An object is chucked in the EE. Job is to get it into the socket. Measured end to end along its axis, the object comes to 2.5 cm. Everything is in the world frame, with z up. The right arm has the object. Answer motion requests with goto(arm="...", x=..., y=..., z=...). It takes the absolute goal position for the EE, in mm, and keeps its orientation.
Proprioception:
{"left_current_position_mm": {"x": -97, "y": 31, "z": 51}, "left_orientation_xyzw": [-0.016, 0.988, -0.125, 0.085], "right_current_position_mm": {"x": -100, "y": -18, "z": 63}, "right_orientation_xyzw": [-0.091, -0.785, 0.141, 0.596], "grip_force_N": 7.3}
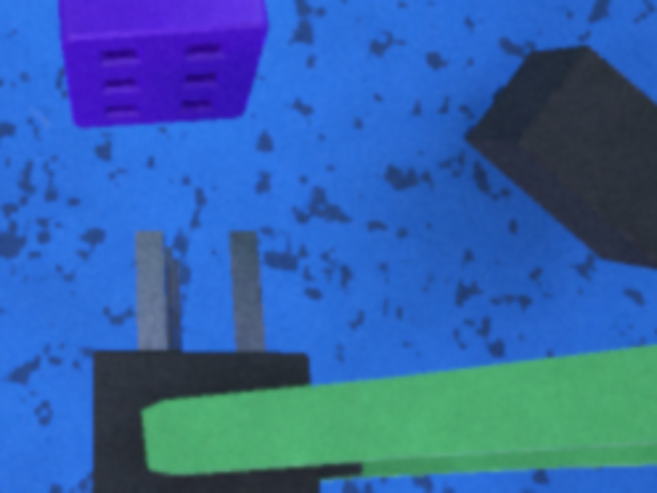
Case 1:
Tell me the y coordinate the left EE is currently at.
31 mm
